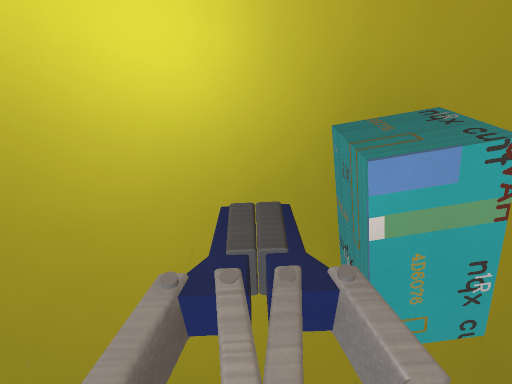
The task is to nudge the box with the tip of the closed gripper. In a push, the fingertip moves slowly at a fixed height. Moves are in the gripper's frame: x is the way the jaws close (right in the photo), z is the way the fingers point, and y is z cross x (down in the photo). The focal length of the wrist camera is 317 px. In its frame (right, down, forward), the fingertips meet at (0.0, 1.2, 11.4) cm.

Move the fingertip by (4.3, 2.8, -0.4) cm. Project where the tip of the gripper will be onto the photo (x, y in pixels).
(366, 281)

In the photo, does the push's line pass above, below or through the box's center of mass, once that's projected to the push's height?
Below it

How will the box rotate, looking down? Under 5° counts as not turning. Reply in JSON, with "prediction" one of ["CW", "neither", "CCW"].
{"prediction": "CCW"}
